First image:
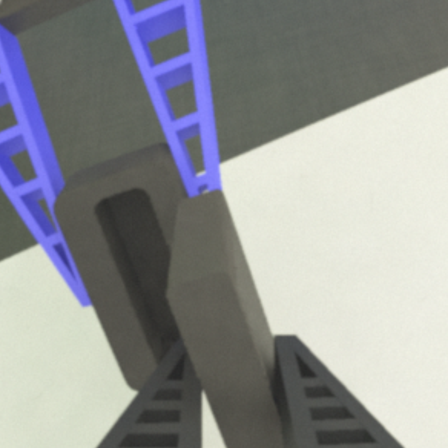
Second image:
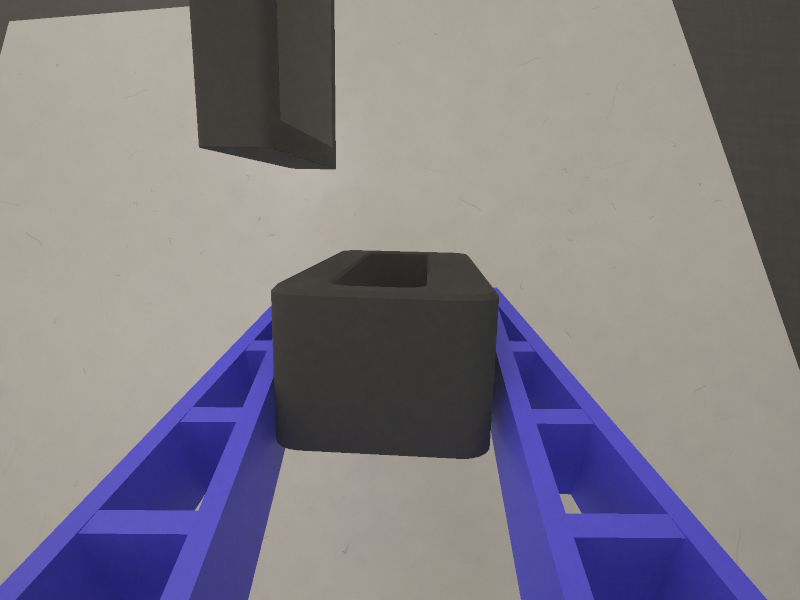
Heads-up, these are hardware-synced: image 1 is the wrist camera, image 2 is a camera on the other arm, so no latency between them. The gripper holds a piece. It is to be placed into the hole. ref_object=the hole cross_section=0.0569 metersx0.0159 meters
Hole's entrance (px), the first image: [153, 285]
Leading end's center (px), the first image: [232, 288]
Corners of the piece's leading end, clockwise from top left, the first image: [175, 201], [221, 186], [283, 368], [241, 381]
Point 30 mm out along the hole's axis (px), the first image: [146, 329]
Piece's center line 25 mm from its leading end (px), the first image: [235, 328]
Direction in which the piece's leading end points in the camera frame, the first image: [-0.02, -0.30, 0.95]
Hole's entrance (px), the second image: [391, 264]
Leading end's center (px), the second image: [284, 161]
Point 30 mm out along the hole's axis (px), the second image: [393, 119]
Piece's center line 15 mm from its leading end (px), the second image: [281, 85]
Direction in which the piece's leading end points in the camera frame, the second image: [-0.02, 0.98, 0.21]
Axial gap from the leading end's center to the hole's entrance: 21.4 mm
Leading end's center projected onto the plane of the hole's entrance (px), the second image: [286, 261]
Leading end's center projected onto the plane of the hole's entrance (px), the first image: [229, 260]
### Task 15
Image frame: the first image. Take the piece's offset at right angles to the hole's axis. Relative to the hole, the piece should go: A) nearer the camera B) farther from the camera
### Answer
B
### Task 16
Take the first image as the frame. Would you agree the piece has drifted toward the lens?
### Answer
Yes
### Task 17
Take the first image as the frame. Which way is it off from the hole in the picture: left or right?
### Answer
Right
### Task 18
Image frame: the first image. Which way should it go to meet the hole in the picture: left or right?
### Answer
Left
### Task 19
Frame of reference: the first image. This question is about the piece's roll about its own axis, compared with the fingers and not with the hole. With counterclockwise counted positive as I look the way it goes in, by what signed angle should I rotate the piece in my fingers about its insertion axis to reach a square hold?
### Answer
-18°
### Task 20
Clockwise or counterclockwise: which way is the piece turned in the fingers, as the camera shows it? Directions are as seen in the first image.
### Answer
counterclockwise
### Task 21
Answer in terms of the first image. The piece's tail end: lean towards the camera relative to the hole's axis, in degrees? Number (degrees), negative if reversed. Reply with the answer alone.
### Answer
+1
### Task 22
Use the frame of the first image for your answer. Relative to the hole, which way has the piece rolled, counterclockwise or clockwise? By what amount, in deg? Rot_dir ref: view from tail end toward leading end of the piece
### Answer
0 deg
